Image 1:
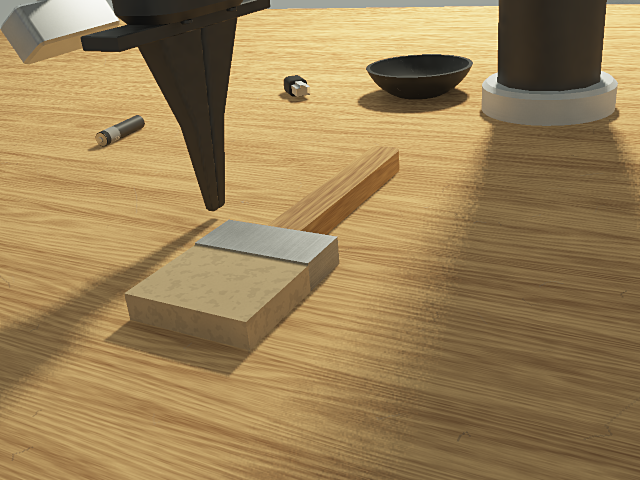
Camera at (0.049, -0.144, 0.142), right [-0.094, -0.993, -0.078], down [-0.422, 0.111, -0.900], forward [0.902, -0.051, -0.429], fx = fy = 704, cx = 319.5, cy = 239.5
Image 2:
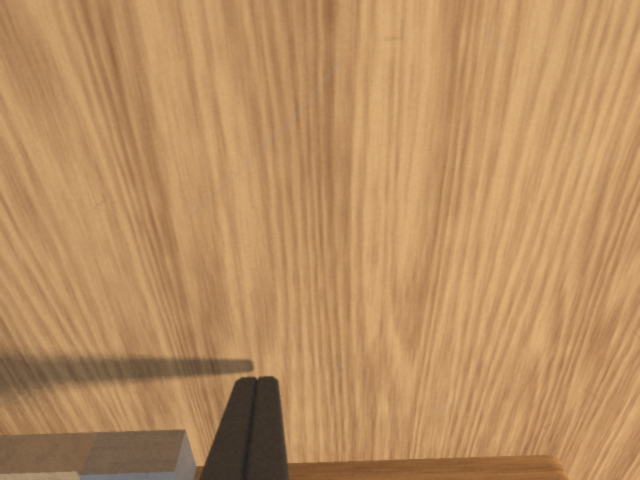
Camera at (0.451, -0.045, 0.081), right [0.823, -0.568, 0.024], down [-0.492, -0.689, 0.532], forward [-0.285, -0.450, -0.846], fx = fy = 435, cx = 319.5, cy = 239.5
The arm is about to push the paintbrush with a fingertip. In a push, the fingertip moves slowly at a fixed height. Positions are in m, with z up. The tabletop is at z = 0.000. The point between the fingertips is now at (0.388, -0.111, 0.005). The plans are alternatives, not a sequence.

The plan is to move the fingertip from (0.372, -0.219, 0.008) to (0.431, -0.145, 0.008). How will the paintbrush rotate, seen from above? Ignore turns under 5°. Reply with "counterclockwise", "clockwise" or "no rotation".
counterclockwise

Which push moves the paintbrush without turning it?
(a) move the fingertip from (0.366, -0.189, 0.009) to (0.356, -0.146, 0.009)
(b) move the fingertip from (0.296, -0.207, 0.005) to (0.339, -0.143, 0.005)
(b)

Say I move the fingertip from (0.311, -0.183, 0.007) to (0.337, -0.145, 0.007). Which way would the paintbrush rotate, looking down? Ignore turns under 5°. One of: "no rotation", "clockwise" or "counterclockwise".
no rotation

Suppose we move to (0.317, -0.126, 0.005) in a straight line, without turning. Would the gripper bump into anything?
Yes

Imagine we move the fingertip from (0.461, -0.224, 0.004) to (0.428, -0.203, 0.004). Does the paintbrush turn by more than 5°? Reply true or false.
false

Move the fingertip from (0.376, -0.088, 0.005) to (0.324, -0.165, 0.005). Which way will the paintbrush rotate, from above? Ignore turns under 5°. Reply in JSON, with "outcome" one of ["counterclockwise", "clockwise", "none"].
{"outcome": "none"}

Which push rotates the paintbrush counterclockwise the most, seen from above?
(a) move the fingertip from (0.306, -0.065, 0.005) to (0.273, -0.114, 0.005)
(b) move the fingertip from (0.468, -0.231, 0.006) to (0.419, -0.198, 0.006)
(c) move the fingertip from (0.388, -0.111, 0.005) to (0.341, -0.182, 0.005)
(a)

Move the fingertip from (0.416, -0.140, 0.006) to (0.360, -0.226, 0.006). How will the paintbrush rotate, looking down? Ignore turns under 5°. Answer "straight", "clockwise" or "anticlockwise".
clockwise

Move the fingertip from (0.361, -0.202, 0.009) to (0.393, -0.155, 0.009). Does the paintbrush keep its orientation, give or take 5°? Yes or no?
No

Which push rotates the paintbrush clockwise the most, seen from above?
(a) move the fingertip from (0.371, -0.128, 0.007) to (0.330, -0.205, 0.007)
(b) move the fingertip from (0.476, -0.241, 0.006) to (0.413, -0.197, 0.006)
(a)

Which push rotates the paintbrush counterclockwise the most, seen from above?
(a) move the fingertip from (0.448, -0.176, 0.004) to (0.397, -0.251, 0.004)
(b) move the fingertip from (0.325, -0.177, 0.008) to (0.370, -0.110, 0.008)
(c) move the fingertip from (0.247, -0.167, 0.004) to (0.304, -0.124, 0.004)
(b)
